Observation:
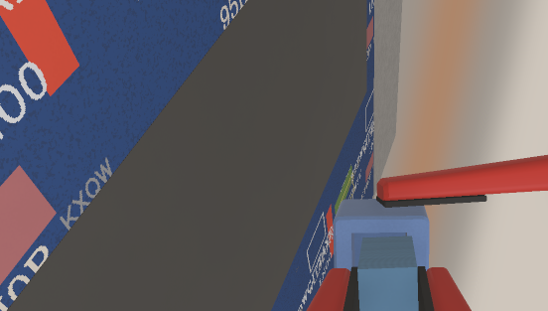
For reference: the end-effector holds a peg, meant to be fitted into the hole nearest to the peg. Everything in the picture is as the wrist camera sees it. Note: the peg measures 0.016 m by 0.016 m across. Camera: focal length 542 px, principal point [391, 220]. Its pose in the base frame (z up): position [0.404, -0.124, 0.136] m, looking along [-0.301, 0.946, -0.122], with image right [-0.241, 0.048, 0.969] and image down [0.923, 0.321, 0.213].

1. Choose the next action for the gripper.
Shift the peg 2.9 mm left. Then slide it straight in.

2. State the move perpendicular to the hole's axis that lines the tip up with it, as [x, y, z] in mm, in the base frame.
[1.0, 0.0, -2.8]

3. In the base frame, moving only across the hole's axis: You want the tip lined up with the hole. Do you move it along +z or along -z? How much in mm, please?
-z, 2.8 mm

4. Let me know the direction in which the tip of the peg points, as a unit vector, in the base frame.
[-0.51, 0.84, -0.18]
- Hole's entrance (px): [379, 259]
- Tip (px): [388, 260]
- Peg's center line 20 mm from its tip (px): [388, 281]
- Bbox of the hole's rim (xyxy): [351, 232, 406, 285]
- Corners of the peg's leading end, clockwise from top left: [362, 237], [411, 235], [413, 282], [365, 284]
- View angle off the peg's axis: 18°
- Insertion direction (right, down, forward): [-0.01, -0.24, 0.97]
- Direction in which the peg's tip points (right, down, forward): [-0.01, -0.24, 0.97]
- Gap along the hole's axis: 2.2 mm
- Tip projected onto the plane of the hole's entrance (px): [388, 258]
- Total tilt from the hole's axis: 0°
